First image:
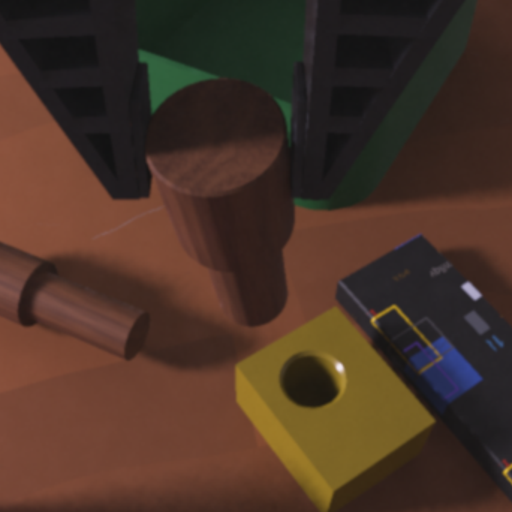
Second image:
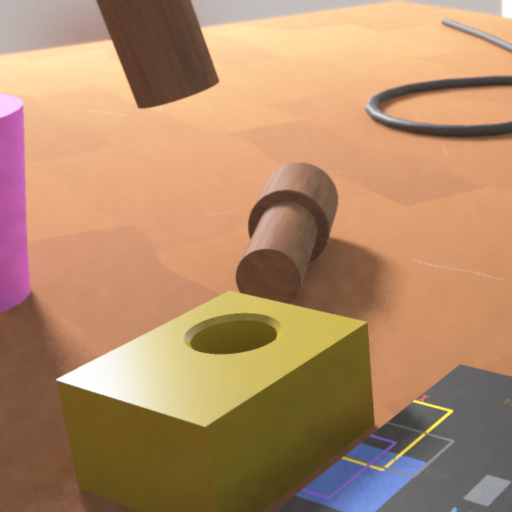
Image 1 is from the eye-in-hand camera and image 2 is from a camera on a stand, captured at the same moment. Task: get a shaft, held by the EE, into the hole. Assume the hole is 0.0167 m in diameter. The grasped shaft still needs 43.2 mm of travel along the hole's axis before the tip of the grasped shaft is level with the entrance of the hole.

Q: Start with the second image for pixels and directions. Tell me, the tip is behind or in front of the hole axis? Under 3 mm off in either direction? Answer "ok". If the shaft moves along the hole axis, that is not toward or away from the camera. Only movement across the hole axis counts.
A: Behind
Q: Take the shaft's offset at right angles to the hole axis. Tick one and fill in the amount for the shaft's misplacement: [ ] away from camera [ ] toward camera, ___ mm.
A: Away from camera, 16.6 mm
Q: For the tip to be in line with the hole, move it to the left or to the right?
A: Right
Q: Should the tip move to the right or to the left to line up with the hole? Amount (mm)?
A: 4.3 mm right
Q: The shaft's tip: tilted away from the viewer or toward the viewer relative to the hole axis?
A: Toward
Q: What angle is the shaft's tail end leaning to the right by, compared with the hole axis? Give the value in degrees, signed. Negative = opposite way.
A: -13
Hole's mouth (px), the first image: [312, 379]
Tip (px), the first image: [253, 294]
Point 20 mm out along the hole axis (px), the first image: [318, 342]
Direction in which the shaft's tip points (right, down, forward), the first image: [0.08, 0.34, 0.94]
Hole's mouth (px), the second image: [233, 332]
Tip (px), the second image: [178, 94]
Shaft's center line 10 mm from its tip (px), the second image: [159, 42]
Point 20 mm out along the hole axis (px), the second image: [220, 234]
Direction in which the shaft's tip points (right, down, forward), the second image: [0.27, 0.88, 0.38]
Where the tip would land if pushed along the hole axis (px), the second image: [207, 303]
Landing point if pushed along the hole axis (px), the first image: [251, 382]
